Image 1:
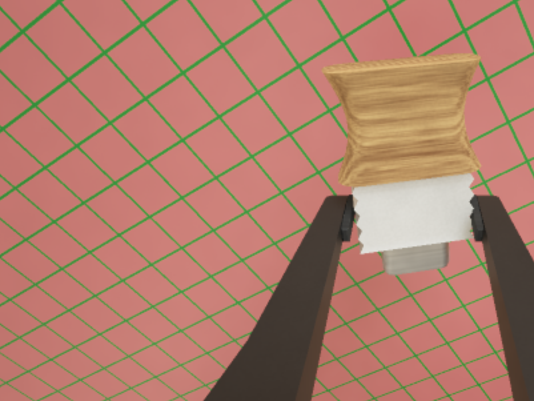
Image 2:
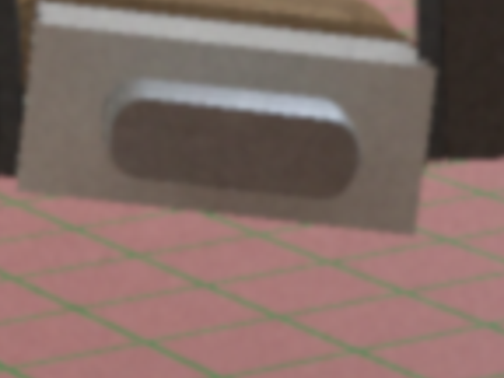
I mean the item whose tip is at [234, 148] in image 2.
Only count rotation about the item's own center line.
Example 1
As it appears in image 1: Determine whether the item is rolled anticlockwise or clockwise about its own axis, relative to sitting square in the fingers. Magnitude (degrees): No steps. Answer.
9 degrees anticlockwise

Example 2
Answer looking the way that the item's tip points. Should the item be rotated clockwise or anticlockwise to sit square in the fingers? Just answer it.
Clockwise

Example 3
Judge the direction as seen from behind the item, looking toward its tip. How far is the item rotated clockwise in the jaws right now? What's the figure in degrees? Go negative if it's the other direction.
-9
